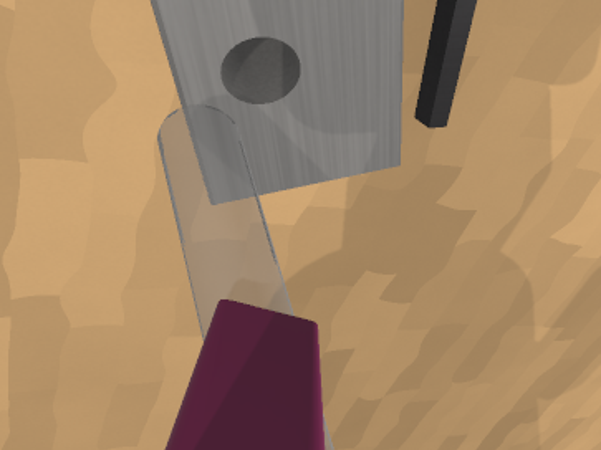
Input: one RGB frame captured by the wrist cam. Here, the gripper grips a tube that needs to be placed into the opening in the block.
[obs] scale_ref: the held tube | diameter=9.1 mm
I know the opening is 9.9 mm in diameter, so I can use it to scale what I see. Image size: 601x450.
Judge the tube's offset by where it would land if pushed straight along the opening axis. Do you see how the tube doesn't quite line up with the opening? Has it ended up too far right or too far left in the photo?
It's ended up too far left.
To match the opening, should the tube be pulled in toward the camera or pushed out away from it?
Pushed out
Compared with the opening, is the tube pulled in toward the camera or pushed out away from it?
Pulled in
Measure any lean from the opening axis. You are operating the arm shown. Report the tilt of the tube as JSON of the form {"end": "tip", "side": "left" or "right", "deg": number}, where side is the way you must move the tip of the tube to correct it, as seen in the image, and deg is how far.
{"end": "tip", "side": "left", "deg": 1.6}
